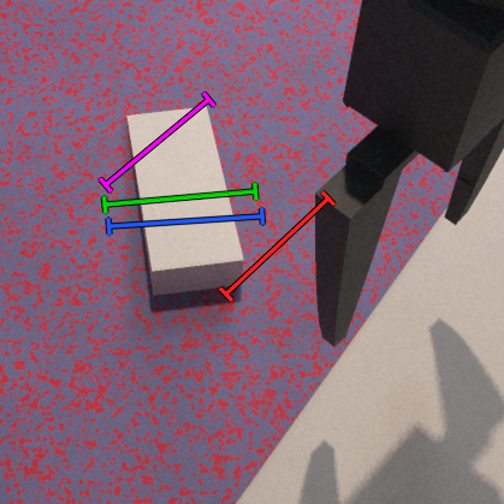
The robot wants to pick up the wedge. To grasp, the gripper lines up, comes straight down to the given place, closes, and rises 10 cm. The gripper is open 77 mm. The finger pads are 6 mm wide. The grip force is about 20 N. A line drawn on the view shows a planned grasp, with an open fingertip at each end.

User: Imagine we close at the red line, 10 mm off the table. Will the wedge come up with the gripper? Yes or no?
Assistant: No
